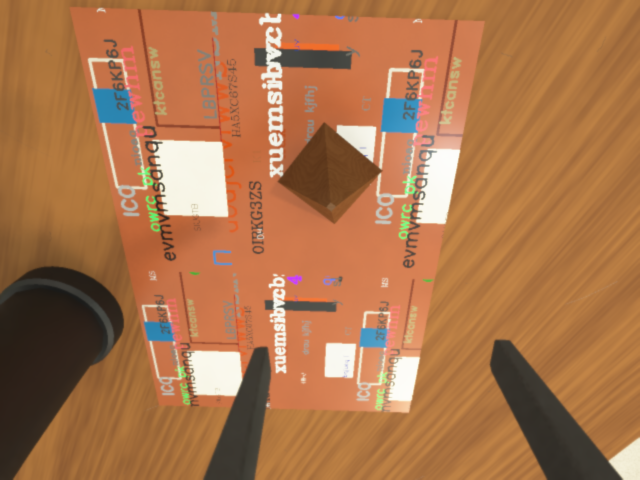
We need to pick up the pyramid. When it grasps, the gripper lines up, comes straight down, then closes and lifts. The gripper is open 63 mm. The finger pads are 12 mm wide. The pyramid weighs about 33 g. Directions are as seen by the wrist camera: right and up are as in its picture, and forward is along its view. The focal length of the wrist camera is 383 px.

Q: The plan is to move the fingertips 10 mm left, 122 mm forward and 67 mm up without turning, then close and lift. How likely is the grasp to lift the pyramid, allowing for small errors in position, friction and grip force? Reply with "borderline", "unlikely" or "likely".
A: borderline

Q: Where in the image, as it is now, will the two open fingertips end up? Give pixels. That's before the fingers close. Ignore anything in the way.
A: (279, 186) and (383, 182)

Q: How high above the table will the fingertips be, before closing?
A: 34 mm

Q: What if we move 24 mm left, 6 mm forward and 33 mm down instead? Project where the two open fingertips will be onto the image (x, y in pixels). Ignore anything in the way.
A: (193, 462) and (401, 458)

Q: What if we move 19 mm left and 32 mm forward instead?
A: (231, 332) and (402, 327)
